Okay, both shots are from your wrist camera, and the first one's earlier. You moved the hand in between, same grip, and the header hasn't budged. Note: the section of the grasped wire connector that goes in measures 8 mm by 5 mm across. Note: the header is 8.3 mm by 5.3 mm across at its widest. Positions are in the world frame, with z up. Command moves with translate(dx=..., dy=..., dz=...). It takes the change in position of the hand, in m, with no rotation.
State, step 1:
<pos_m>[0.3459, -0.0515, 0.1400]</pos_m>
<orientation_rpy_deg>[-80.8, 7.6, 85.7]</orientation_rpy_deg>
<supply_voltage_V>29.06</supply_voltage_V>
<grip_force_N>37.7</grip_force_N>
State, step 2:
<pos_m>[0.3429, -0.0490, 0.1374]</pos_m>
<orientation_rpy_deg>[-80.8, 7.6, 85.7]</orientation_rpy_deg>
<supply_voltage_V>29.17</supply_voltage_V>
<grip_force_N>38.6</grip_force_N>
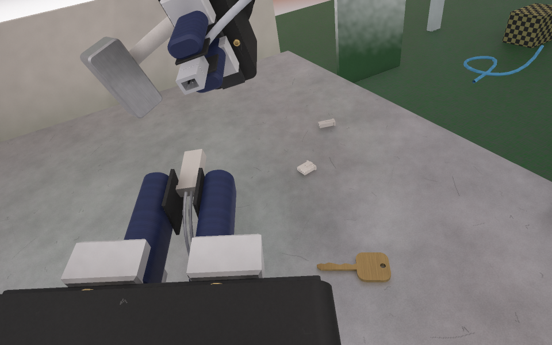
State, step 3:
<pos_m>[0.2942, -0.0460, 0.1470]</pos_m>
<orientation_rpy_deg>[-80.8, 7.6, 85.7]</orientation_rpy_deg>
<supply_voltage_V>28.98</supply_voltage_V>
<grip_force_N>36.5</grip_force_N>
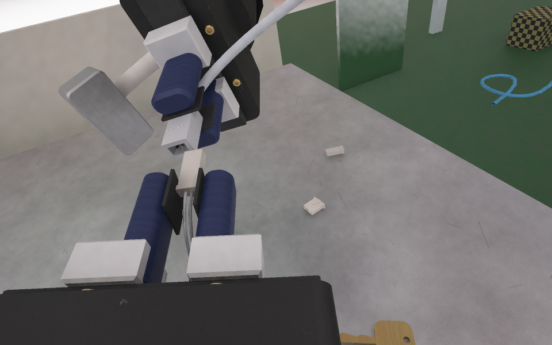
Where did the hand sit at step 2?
[0.3429, -0.0490, 0.1374]

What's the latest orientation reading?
[-80.8, 7.6, 85.7]

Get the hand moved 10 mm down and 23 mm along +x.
translate(dx=0.0230, dy=0.0000, dz=-0.0100)
